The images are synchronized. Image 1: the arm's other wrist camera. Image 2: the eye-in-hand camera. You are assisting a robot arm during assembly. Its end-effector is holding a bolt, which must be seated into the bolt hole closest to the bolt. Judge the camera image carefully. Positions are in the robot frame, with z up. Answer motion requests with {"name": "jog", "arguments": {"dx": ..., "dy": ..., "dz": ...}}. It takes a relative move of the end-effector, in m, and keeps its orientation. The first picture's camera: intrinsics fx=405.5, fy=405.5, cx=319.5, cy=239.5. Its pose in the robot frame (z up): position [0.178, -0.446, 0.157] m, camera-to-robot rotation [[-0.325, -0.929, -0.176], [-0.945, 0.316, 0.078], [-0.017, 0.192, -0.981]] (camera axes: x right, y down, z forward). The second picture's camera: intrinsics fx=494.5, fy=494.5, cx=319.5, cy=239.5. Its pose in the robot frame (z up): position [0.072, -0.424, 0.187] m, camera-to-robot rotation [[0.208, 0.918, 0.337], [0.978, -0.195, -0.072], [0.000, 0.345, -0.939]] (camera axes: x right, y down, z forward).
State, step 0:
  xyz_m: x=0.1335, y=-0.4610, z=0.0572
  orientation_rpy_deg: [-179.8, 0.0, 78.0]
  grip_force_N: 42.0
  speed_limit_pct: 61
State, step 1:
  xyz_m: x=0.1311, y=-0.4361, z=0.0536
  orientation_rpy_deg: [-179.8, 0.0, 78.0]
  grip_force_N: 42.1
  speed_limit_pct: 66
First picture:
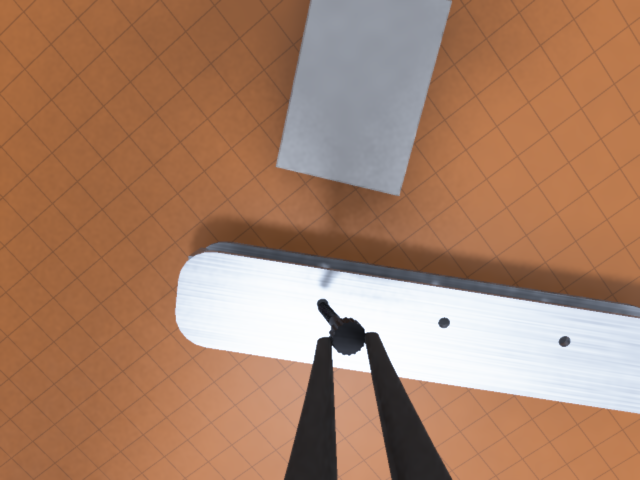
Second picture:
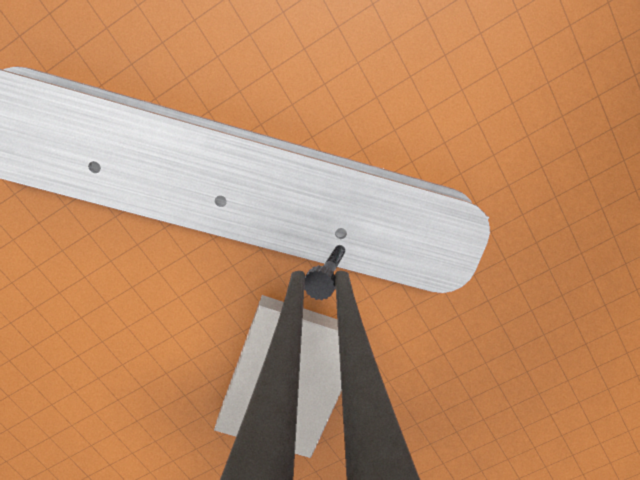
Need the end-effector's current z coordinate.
0.0536

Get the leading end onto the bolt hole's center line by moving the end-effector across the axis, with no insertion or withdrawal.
{"name": "jog", "arguments": {"dx": -0.0022, "dy": 0.0011, "dz": 0.0000}}

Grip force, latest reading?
42.1 N
